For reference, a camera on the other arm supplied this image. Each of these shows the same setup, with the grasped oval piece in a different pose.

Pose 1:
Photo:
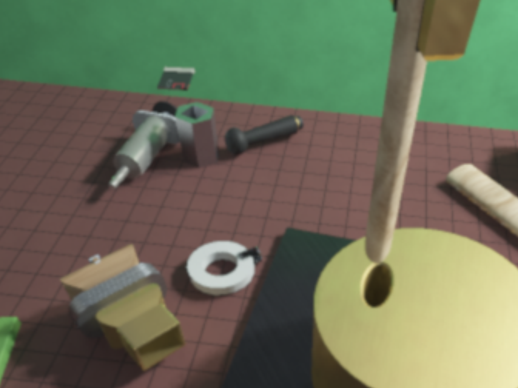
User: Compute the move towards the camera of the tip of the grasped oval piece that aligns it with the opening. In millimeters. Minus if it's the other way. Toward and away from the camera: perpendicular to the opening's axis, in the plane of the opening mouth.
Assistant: 1.4

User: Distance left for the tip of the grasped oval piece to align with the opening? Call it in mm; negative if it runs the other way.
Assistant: -2.7

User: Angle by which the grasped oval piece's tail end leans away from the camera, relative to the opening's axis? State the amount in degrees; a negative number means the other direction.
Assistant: 0

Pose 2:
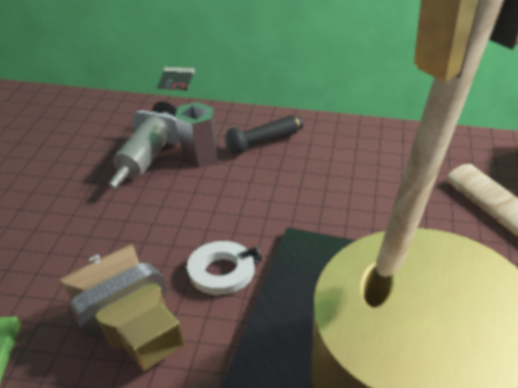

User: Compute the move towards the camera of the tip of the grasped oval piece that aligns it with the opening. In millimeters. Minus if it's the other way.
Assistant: -2.6

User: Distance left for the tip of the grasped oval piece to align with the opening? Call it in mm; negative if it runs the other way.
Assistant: 3.6

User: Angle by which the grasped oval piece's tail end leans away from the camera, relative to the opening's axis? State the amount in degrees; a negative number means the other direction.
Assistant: 1

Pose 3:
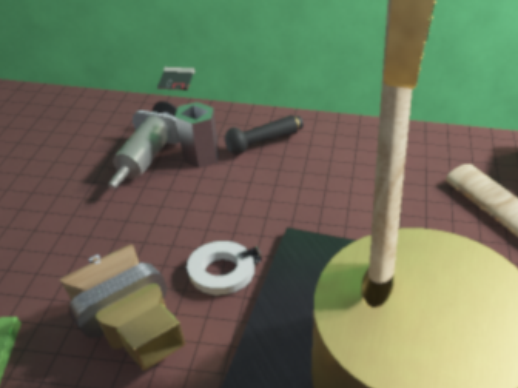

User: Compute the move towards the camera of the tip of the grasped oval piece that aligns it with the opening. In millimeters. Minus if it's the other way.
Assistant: 2.2

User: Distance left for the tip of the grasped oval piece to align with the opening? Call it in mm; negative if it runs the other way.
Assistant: 0.6

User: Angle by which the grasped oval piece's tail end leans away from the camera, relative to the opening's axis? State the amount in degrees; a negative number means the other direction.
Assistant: 23

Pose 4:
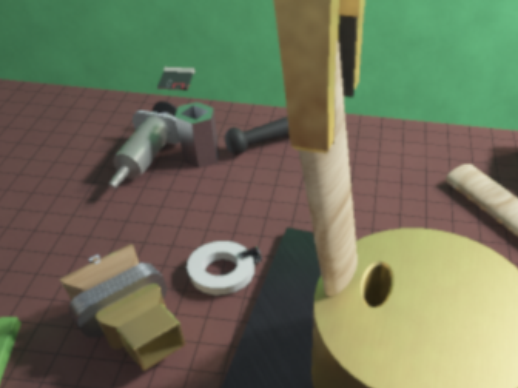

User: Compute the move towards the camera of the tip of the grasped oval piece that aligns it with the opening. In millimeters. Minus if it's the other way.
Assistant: 1.0

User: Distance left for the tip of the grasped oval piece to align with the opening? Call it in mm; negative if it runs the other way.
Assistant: -16.0

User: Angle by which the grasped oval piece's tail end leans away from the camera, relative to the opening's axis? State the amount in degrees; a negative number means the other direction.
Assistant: -8

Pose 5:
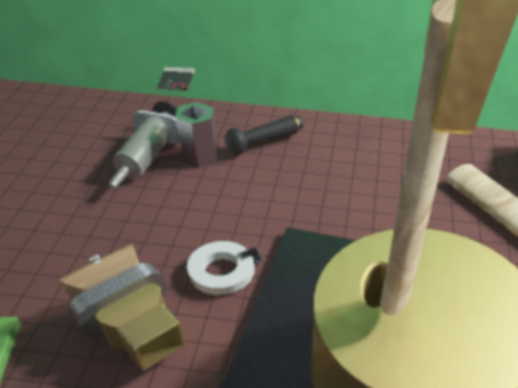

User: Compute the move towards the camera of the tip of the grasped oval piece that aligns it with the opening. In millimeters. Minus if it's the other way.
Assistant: -12.6

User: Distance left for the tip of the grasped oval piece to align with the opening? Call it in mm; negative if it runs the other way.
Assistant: 8.5

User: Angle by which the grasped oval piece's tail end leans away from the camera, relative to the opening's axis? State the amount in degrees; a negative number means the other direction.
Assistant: 4

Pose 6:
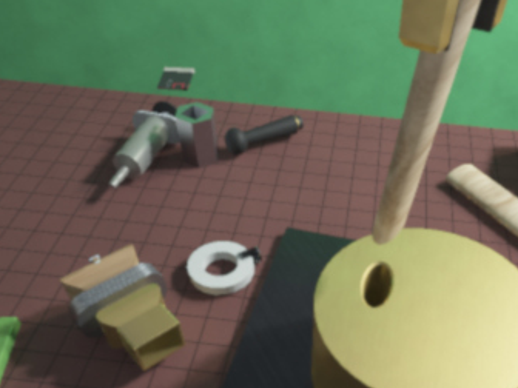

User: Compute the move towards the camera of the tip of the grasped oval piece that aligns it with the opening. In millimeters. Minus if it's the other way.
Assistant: 9.7

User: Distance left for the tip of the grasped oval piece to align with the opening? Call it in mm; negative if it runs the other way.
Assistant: 0.5

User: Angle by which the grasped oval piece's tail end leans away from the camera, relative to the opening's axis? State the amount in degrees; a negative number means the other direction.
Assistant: -8

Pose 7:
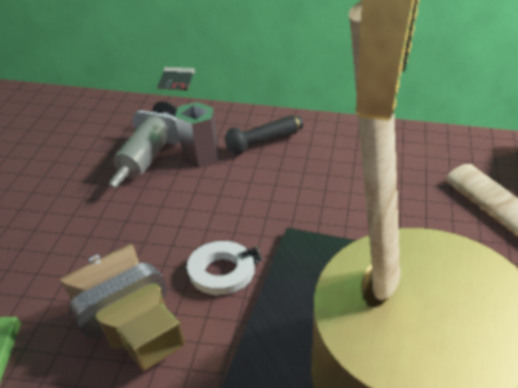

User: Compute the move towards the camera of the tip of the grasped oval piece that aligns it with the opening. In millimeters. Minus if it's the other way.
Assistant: 0.0

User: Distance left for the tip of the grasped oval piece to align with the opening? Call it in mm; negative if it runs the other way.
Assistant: 3.5

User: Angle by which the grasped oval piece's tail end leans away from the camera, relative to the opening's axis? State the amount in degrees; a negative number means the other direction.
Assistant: 5

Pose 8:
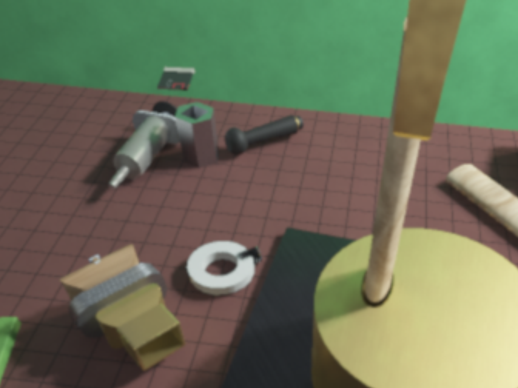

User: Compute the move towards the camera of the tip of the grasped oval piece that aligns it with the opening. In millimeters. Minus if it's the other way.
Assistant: 0.0

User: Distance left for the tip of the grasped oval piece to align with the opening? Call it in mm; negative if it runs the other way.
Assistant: 0.0

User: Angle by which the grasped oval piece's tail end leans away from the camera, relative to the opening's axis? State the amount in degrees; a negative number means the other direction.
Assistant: 0
